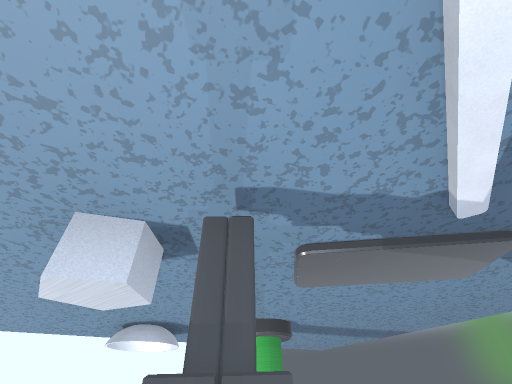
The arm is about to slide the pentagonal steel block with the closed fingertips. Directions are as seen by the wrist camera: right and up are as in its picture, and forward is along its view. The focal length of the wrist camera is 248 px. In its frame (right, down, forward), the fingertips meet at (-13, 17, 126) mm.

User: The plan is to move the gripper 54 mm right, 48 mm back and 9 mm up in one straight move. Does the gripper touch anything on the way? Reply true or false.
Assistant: false
